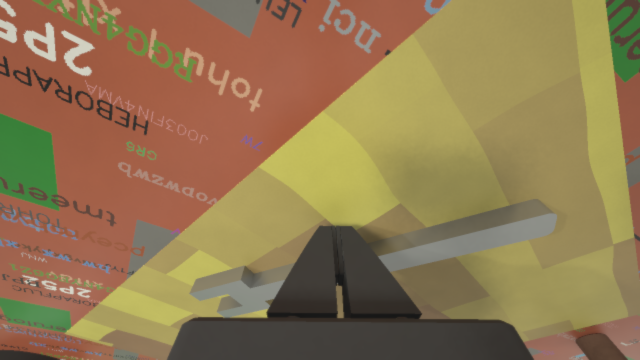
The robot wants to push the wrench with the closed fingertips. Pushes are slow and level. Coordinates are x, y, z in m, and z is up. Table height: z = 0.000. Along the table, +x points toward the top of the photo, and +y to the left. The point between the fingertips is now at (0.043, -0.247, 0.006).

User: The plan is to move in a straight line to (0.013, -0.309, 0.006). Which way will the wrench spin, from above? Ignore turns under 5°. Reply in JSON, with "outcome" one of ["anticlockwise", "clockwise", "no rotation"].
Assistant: {"outcome": "clockwise"}
